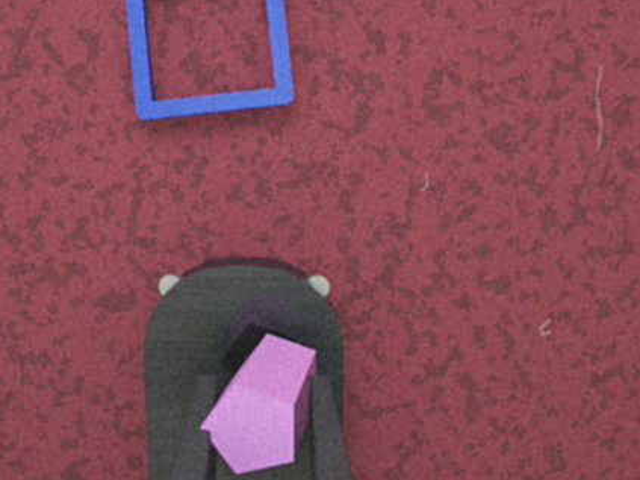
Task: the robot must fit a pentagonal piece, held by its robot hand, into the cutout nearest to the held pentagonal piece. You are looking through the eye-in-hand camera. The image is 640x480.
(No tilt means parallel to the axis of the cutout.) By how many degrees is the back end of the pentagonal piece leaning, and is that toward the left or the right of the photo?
9°, toward the left.
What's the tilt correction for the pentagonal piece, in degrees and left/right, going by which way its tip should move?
9° left
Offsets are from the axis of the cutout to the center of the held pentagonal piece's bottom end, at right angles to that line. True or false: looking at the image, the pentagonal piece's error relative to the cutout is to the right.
True
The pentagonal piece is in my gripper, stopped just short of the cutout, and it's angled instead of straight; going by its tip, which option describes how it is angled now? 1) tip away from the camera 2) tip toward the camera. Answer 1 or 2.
2
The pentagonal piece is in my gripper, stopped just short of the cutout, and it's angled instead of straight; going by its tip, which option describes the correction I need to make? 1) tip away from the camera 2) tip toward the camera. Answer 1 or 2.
1
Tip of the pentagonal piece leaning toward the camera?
Yes
